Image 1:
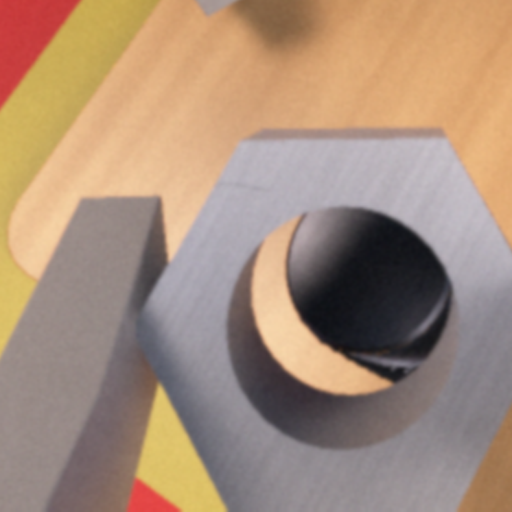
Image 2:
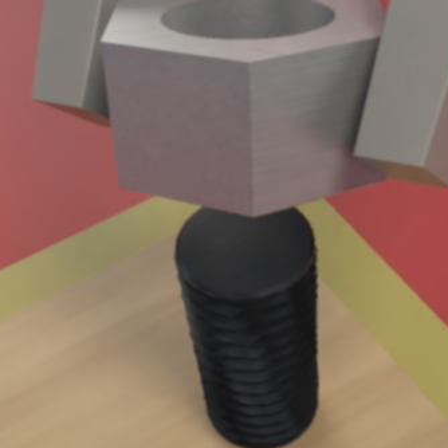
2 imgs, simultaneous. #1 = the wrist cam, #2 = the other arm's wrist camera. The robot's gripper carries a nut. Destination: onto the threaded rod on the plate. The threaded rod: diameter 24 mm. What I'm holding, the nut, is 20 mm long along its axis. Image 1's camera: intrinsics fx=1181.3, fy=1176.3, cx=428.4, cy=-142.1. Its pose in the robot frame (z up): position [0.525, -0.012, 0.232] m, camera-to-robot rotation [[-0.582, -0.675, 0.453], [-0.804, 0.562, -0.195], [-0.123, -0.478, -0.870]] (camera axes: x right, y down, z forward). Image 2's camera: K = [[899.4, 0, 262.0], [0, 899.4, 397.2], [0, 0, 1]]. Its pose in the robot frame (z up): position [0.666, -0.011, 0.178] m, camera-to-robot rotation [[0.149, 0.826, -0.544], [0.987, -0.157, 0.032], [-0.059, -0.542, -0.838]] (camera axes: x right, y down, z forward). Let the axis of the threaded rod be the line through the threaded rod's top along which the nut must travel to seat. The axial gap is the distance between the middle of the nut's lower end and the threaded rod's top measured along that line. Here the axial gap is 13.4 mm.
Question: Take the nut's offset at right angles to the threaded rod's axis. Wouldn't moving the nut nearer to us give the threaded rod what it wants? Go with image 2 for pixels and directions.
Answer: Yes
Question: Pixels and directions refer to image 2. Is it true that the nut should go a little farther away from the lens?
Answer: No
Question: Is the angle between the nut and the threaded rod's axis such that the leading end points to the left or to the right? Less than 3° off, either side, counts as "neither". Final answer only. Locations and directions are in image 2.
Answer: left
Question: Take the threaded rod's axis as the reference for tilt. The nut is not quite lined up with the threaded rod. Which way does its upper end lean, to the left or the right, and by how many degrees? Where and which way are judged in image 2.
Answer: To the right, 4°
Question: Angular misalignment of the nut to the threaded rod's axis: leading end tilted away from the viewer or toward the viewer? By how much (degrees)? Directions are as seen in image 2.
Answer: toward, 21°
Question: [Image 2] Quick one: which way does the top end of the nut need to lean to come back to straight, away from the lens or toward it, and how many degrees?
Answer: Toward the lens, 21°
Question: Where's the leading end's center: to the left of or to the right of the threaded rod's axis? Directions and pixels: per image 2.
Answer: right
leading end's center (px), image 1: (352, 288)
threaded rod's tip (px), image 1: (368, 261)
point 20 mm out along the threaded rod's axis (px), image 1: (340, 231)
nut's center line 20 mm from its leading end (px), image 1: (343, 325)
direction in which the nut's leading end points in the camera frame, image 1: [-0.01, 0.16, 0.99]
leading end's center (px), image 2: (251, 156)
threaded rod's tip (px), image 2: (244, 241)
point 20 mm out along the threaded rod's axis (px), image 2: (234, 146)
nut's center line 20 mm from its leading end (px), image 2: (247, 18)
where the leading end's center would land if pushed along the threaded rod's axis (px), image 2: (257, 218)
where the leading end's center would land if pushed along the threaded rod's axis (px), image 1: (370, 304)
